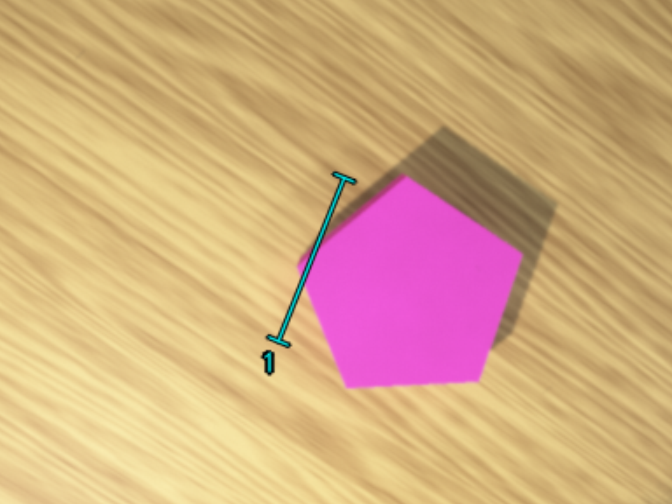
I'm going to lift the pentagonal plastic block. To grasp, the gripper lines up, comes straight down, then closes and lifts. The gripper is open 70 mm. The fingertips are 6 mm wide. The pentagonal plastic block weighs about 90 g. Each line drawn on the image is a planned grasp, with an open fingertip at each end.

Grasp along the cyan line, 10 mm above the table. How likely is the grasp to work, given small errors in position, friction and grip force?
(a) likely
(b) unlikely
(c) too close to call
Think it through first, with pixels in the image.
Open fingertips: (278, 341) and (344, 177)
Way in: clear.
The fingers overlap it by 11 mm from their tips.
They meet a corner or a slope.
That's too steep for friction to hold.
Answer: b
